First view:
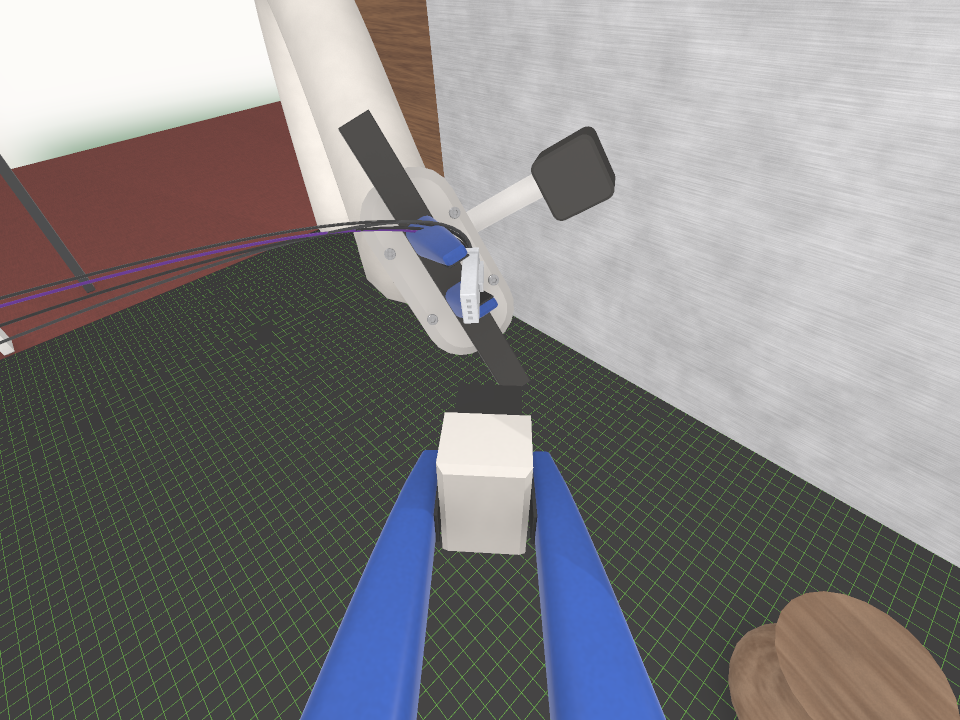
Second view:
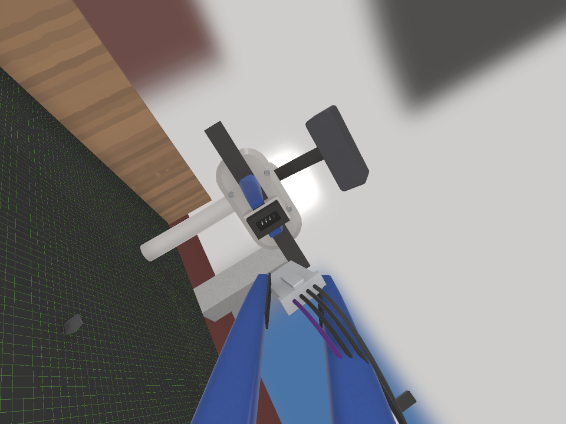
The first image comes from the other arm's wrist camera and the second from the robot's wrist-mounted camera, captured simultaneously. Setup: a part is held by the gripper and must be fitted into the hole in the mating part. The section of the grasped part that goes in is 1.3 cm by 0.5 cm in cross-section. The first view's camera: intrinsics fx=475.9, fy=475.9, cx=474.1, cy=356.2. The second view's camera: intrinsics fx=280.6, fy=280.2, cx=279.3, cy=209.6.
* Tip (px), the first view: [469, 309]
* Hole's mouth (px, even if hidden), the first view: [489, 421]
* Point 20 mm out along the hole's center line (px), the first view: [492, 365]
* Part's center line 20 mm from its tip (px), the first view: [472, 267]
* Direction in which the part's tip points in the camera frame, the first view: [-0.03, 0.78, -0.63]
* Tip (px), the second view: [279, 275]
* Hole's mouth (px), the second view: [268, 221]
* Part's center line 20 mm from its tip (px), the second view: [302, 292]
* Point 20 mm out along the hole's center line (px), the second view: [271, 229]
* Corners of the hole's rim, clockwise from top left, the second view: [255, 223], [276, 210], [281, 218], [260, 231]
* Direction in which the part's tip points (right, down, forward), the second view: [-0.34, -0.04, 0.94]
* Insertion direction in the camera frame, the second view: [-0.10, -0.16, 0.98]
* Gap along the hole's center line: 54.4 mm
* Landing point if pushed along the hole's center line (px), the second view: [269, 237]
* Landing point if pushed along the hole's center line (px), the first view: [451, 433]
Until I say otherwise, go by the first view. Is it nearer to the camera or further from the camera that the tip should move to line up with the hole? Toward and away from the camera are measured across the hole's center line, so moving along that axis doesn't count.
Nearer
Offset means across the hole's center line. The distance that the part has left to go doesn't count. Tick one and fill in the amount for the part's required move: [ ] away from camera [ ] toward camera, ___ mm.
Toward camera, 4.9 mm
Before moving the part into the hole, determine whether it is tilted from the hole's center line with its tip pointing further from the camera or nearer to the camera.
Further
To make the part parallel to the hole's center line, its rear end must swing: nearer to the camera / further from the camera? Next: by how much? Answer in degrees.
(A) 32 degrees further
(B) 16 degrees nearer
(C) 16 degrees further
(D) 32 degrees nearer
C
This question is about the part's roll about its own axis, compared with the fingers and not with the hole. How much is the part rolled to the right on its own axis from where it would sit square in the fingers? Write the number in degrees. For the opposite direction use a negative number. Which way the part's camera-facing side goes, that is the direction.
30
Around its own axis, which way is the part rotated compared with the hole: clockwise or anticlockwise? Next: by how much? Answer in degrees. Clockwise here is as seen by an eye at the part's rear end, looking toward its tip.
Clockwise, 3 degrees
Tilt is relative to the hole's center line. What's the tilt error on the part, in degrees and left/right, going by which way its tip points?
3° right
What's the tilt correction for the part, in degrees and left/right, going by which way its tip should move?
3° left
